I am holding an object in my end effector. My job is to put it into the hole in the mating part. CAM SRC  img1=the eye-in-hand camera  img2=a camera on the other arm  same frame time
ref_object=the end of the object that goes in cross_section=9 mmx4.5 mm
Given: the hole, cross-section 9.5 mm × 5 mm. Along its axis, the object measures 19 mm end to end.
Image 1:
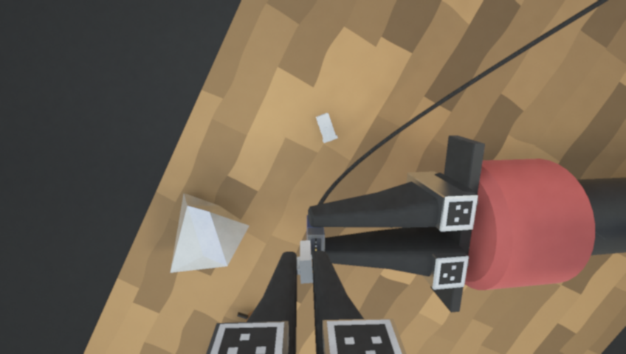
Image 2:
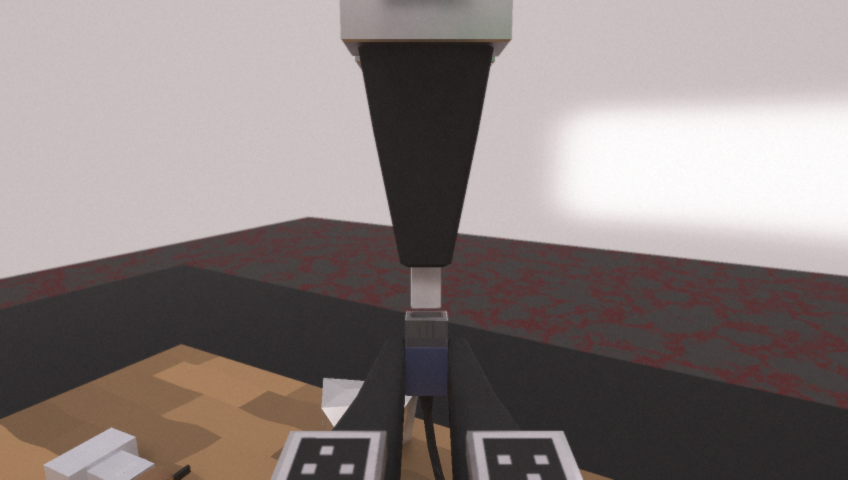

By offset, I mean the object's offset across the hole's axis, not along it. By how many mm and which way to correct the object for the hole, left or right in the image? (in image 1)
4.8 mm right
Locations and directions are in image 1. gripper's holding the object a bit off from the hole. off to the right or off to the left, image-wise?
to the left
